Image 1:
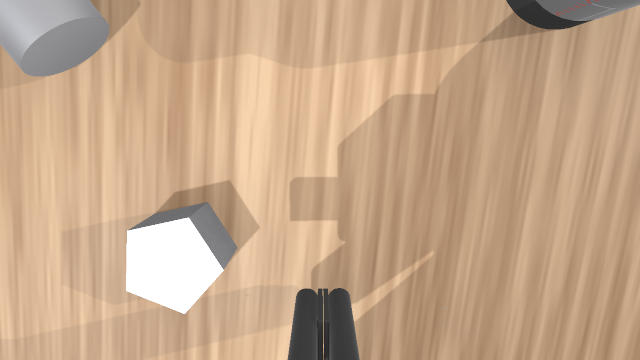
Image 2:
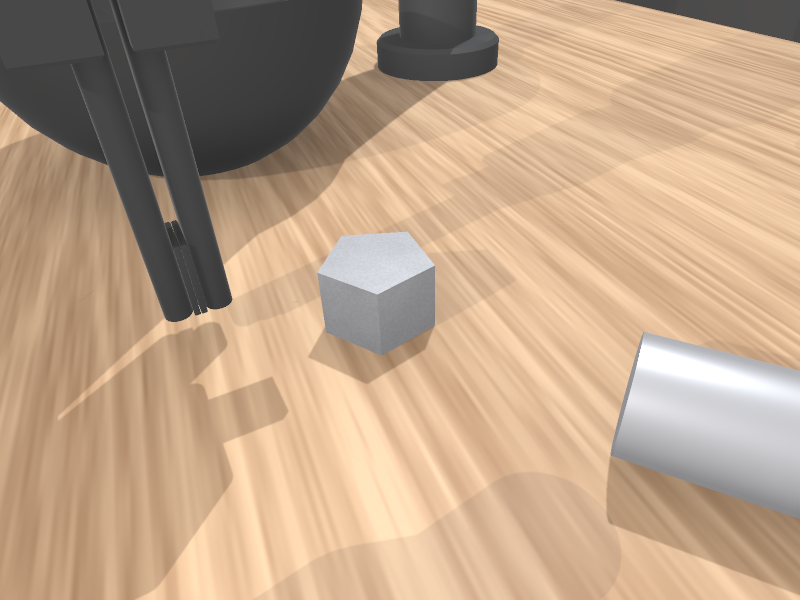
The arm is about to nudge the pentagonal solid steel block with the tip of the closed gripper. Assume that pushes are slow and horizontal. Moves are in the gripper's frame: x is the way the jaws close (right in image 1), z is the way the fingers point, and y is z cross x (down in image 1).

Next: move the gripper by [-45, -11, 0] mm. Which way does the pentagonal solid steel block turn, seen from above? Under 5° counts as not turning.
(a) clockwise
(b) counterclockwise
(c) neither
a

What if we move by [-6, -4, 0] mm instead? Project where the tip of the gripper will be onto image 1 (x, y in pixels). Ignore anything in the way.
[308, 298]

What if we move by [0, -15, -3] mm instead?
[322, 275]
